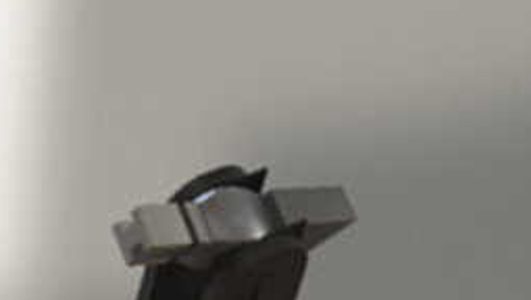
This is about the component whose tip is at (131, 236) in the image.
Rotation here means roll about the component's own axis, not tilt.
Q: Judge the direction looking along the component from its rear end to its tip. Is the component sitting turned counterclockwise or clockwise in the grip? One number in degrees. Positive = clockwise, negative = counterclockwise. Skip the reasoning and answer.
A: -15
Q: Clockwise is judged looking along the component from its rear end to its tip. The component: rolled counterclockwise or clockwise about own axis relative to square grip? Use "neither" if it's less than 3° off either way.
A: counterclockwise
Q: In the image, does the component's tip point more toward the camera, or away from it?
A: toward
